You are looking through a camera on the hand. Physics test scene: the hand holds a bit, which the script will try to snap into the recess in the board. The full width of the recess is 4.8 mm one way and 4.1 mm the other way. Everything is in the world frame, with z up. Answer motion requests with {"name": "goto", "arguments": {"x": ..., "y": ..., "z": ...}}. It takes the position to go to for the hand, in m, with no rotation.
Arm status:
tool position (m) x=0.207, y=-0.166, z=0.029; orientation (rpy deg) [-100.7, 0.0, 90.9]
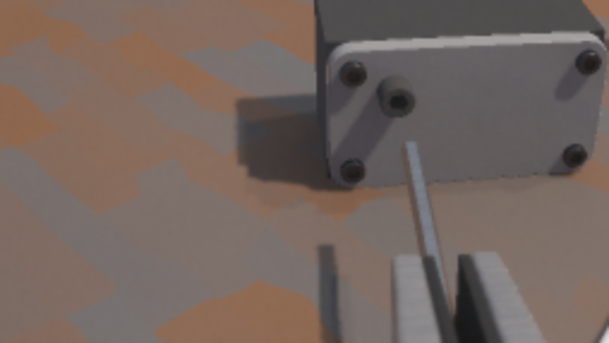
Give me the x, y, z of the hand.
x=0.207, y=-0.166, z=0.029
